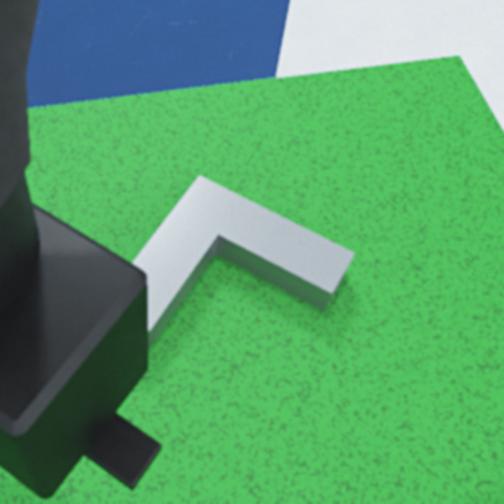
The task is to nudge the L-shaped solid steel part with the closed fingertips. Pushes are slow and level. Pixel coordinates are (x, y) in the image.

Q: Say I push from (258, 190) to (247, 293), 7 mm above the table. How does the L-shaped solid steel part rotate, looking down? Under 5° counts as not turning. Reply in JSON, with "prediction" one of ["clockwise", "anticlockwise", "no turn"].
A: {"prediction": "clockwise"}
